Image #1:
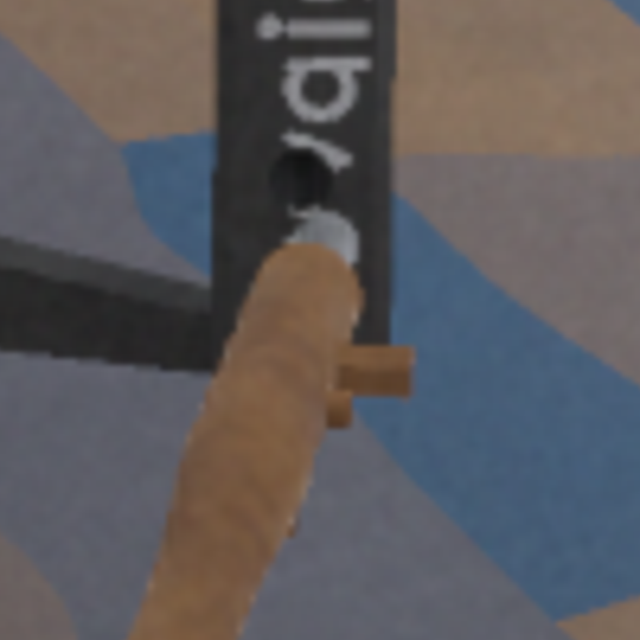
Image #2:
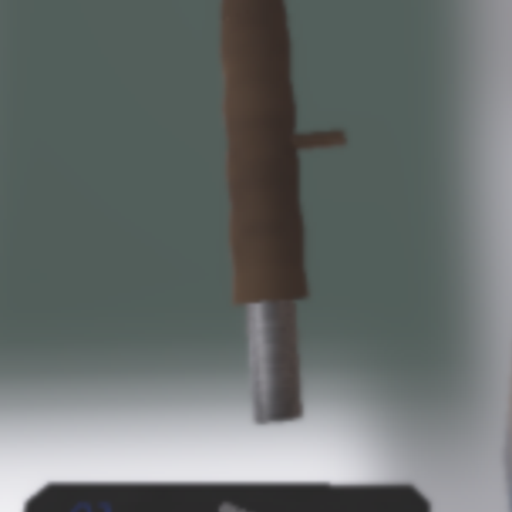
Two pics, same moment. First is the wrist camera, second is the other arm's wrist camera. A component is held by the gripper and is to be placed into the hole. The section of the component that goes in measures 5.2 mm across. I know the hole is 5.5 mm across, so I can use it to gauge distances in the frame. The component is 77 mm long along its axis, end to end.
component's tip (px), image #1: (326, 243)
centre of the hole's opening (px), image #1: (301, 179)
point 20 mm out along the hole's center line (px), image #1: (298, 293)
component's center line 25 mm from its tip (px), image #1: (280, 371)
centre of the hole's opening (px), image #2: (244, 482)
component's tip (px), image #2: (278, 420)
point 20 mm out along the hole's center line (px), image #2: (254, 271)
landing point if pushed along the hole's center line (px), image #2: (275, 483)
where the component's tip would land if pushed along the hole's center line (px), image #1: (326, 213)
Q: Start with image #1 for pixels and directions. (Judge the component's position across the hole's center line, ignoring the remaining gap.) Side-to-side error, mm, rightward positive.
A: 2.1 mm
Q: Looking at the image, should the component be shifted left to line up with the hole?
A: Yes
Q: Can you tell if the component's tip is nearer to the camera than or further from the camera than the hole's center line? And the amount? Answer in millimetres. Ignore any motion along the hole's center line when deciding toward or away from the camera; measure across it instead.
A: further, 3.0 mm
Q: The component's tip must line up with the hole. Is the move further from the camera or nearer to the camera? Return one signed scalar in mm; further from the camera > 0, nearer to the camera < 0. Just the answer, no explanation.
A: -3.0
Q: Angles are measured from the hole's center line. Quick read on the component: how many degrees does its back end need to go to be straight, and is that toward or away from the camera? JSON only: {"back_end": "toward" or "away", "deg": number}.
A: {"back_end": "away", "deg": 6}
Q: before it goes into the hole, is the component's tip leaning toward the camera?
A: no
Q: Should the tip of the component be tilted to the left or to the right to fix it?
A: The tip should be tilted to the left.
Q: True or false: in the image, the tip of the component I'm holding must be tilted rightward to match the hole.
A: False
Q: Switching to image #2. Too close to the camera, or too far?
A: Too far.
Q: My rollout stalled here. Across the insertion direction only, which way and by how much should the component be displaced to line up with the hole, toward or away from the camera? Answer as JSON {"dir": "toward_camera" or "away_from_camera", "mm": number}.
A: {"dir": "toward_camera", "mm": 1.8}
